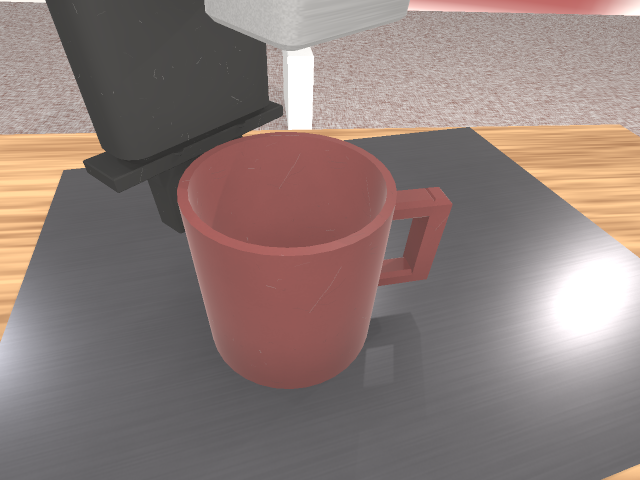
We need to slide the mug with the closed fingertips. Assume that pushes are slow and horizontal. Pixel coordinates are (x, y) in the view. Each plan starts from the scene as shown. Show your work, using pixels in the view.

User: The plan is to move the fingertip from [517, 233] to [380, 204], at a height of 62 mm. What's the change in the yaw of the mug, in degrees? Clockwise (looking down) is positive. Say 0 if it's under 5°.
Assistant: Center of mass: [303, 267]
Looking along the push, its line passes 19 mm right of the center of mass.
Pushing on the right turns it counterclockwise.
Answer: -17

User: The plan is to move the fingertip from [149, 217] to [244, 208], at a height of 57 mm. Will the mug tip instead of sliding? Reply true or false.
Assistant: Center of mass: [303, 267]
The push is 57 mm up, and the edge of the base is 32 mm past the center of mass.
Tipping takes table friction over about 0.6, and most tables have less.
Answer: false

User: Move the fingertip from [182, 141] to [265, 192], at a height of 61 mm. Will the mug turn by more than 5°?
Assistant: Center of mass: [303, 267]
Looking along the push, its line passes 1 mm left of the center of mass.
That leaves almost no lever to turn it.
Answer: No.
